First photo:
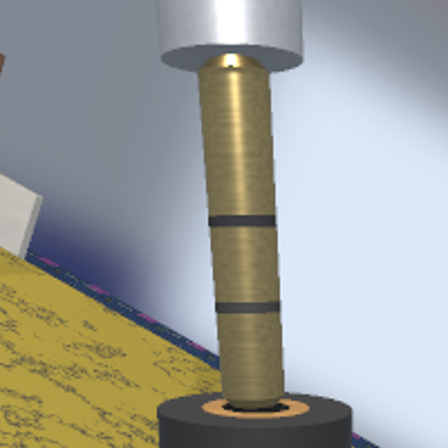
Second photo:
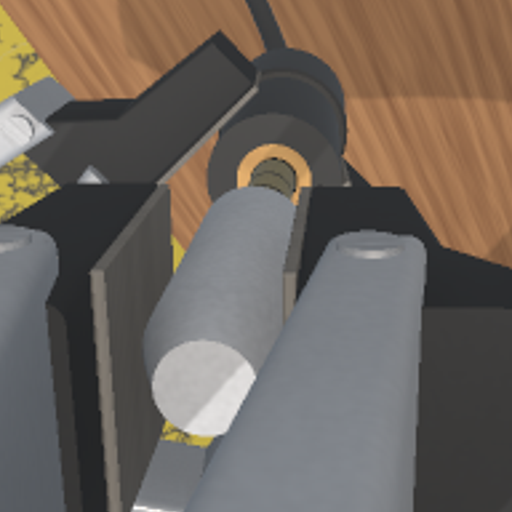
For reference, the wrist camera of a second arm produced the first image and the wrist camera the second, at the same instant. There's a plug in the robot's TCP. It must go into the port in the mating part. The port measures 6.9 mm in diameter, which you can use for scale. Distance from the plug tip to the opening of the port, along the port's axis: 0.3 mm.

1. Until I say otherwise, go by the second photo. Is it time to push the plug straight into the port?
No. Swing the plug's rear end 2° further from the camera, pivoting on its leading end. Then slide it straight in.
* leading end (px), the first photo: (254, 404)
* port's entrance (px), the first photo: (256, 407)
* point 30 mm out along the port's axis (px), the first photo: (249, 63)
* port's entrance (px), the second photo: (274, 180)
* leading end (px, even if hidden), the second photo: (273, 179)
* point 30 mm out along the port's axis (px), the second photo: (261, 249)
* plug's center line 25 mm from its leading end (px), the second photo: (258, 226)
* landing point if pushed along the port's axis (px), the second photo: (273, 179)
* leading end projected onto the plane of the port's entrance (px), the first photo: (254, 407)
